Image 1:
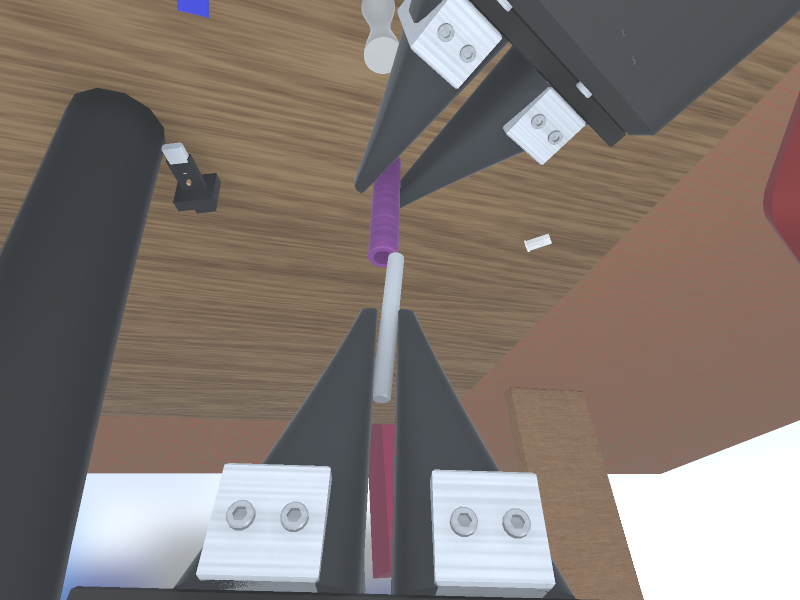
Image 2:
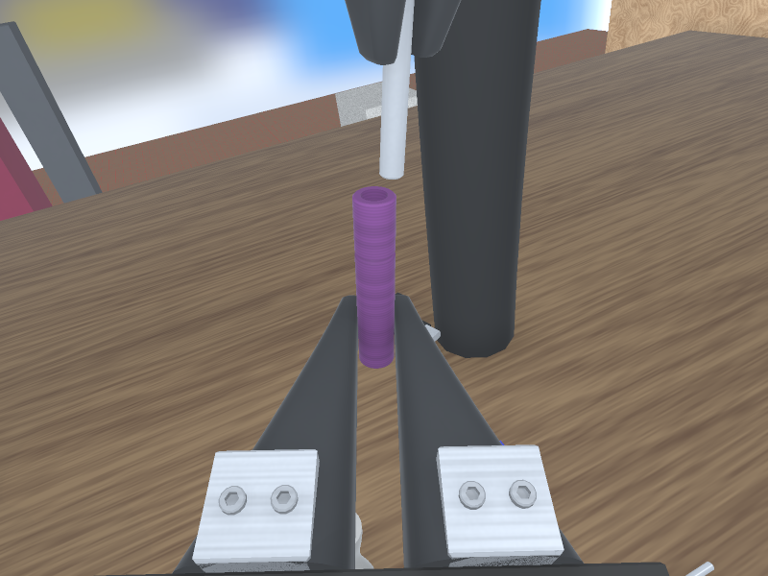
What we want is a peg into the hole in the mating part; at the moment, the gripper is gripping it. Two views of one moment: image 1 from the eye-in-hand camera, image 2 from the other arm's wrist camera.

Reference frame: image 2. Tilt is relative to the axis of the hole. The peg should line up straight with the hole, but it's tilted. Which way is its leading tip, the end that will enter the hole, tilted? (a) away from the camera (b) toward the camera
b
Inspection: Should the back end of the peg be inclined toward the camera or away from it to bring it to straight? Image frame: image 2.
The back end should be inclined 3° toward the camera.
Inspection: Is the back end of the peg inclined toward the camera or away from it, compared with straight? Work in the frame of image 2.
The back end is inclined 3° away from the camera.
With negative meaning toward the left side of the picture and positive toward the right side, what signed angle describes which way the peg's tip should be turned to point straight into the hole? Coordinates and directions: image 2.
+2°
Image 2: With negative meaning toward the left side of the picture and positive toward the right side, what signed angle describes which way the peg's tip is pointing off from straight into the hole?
-2°
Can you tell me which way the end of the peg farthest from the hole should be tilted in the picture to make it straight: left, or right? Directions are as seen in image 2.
Left
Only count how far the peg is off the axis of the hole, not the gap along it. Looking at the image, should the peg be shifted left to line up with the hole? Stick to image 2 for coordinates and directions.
Yes
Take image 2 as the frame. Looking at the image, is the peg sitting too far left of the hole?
No
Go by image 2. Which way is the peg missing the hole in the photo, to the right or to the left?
It's missing it to the right.
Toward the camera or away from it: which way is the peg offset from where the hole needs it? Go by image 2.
Toward
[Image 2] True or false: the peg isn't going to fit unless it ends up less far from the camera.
False
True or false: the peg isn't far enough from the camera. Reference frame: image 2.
True
